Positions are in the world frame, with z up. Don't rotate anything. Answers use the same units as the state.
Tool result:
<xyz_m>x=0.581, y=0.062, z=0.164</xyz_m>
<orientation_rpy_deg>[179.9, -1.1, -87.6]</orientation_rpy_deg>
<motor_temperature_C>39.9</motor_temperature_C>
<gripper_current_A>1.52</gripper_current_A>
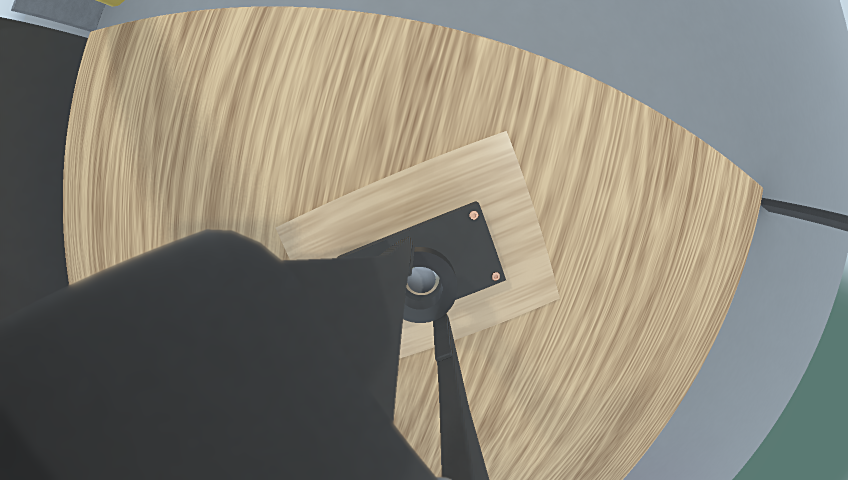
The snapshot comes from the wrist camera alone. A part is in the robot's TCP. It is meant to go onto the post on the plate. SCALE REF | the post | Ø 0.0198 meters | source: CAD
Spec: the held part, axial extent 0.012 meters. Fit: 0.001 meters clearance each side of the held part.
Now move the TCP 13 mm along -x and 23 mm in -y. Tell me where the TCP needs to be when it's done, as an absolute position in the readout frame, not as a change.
x=0.568, y=0.039, z=0.164
